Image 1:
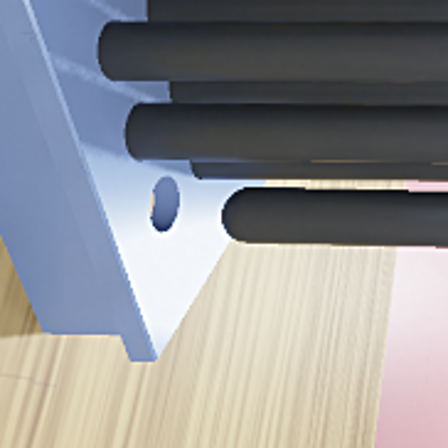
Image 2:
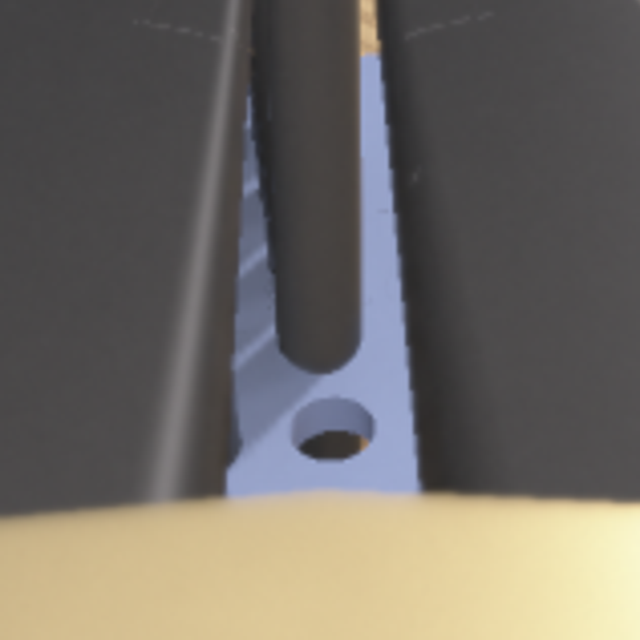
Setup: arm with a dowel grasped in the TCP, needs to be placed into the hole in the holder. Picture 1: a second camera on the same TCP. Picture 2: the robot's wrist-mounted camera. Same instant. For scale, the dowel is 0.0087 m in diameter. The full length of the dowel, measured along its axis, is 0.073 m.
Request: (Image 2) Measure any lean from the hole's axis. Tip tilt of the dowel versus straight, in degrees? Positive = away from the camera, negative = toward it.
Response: -3°

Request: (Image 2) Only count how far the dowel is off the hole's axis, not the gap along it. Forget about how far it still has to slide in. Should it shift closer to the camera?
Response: No

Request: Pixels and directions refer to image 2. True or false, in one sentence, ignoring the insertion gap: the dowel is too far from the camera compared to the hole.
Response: False, it is not too far from the camera.

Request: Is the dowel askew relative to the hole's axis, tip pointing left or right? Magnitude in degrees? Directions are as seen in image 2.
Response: left, 3 degrees
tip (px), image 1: [223, 214]
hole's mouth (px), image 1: [165, 204]
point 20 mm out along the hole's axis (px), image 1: [288, 205]
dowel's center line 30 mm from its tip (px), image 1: [418, 218]
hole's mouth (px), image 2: [332, 428]
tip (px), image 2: [320, 364]
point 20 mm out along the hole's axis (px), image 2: [320, 268]
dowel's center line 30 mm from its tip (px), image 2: [315, 96]
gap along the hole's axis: 11.2 mm
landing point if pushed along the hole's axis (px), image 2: [327, 453]
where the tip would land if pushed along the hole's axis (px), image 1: [153, 213]

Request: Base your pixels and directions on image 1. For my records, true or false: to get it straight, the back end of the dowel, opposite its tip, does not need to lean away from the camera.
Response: True
